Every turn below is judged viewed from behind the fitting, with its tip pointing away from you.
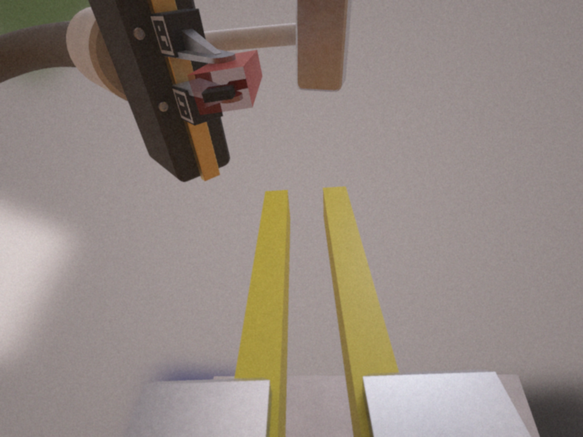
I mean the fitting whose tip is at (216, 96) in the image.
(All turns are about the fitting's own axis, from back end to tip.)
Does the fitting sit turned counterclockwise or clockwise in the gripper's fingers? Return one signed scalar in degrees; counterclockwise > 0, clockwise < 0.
-3
